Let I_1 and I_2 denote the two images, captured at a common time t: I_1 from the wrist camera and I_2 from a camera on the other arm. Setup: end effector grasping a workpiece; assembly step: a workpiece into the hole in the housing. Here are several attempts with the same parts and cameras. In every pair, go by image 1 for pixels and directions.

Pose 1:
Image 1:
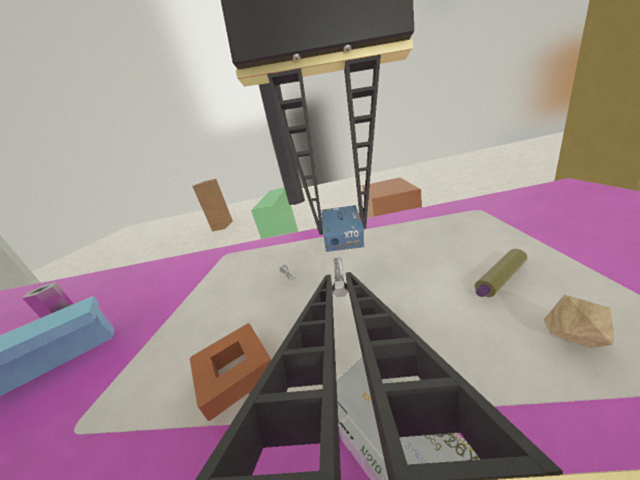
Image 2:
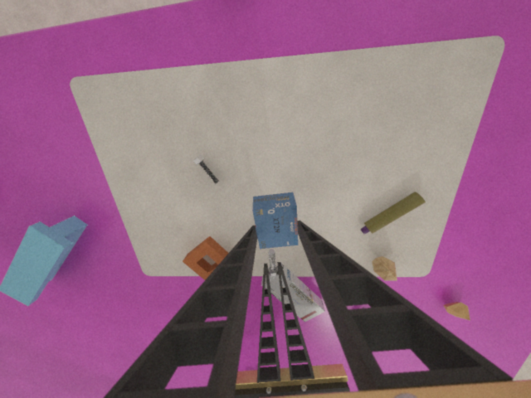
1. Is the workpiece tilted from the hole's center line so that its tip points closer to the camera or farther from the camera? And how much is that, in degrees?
Closer, 1°
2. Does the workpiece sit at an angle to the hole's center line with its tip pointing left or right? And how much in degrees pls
Right, 2°

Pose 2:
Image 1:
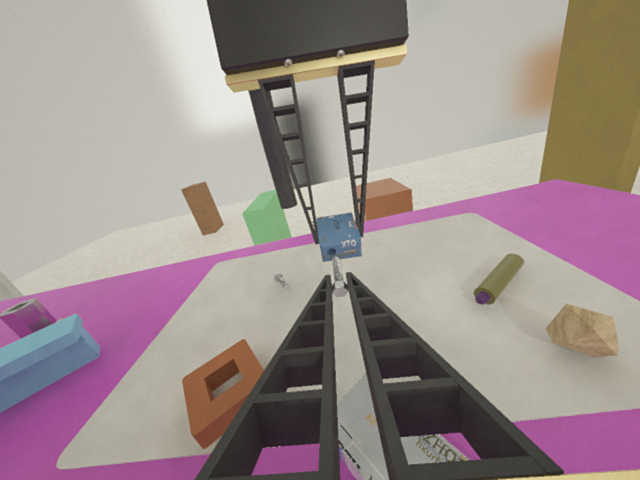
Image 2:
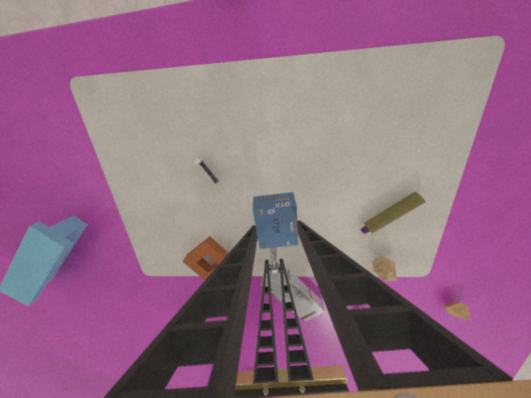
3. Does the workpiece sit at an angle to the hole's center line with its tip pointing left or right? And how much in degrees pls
Right, 2°

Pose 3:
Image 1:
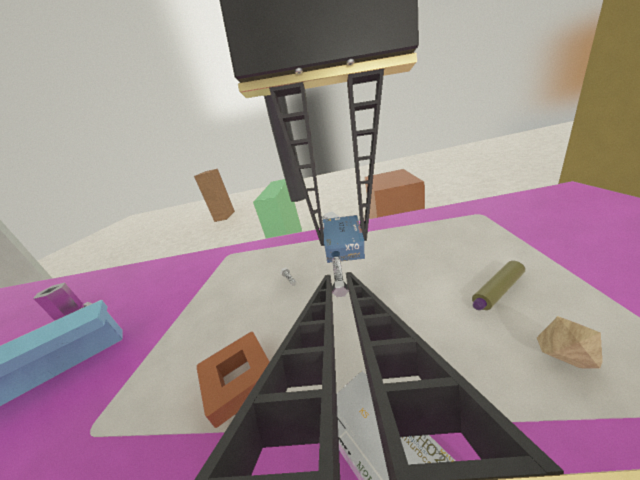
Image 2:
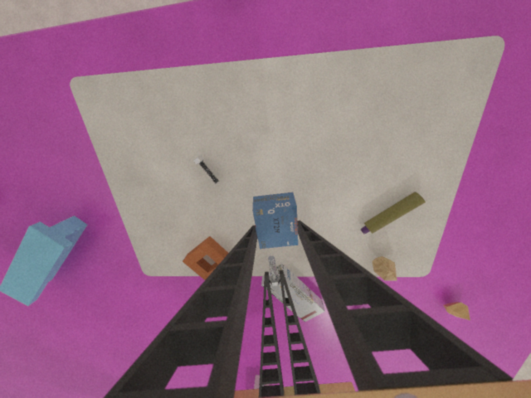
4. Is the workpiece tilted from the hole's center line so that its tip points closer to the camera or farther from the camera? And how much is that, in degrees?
Farther, 2°
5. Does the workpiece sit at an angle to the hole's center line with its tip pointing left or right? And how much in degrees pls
Left, 1°

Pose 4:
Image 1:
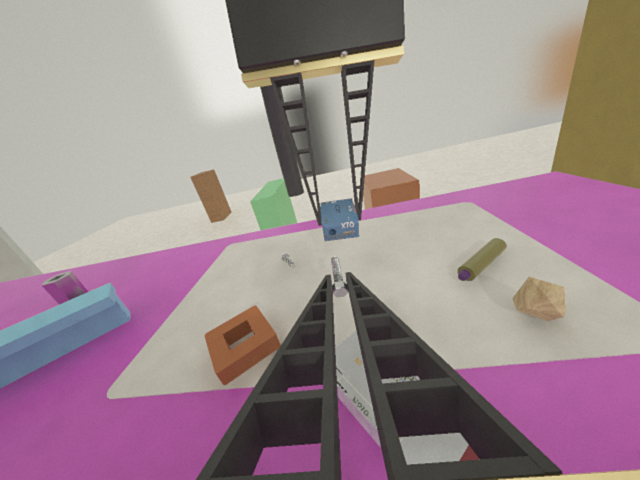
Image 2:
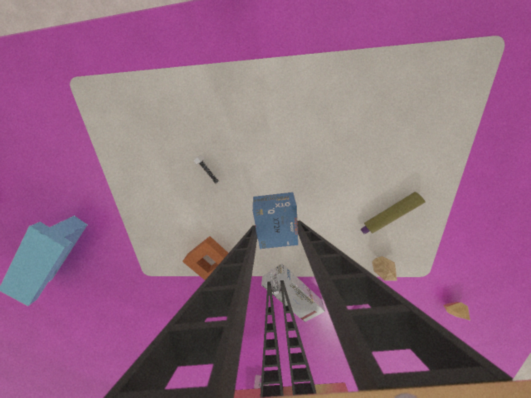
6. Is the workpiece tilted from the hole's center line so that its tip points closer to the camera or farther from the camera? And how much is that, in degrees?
0°
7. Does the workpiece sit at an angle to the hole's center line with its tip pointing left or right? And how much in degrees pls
Left, 2°

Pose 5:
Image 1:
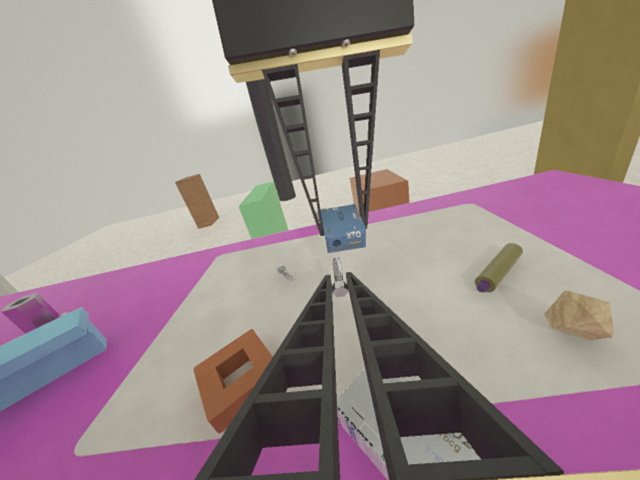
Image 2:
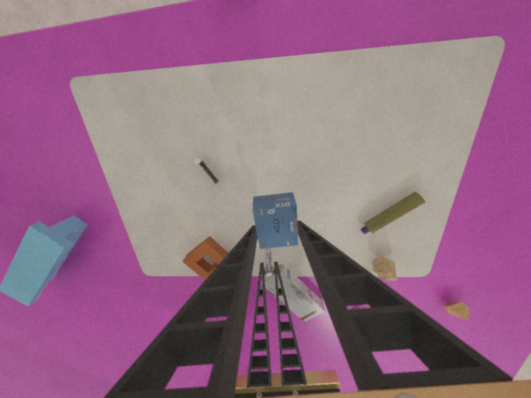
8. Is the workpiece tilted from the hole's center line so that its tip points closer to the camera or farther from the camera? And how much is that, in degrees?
Farther, 2°
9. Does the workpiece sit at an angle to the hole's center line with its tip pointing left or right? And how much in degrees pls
Right, 3°
